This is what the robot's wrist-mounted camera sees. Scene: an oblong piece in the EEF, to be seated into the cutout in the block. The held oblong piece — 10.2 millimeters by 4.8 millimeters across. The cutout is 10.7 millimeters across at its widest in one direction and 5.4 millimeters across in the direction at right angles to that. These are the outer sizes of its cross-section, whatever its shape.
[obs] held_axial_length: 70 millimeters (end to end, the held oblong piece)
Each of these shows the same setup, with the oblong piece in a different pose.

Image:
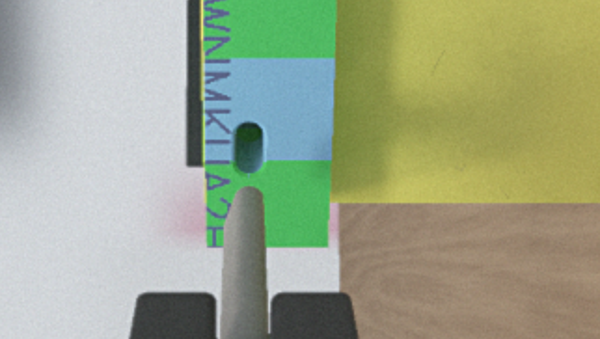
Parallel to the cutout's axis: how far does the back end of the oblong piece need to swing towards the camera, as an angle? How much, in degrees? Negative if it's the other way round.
0
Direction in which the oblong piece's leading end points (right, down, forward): [0.00, -0.34, 0.94]

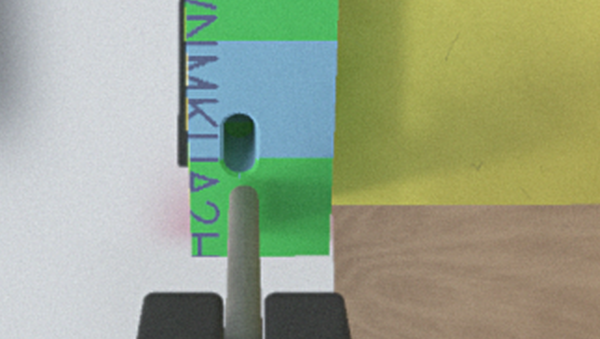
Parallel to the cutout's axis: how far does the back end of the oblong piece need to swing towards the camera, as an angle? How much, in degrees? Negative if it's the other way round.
0
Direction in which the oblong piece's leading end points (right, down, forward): [0.00, -0.34, 0.94]
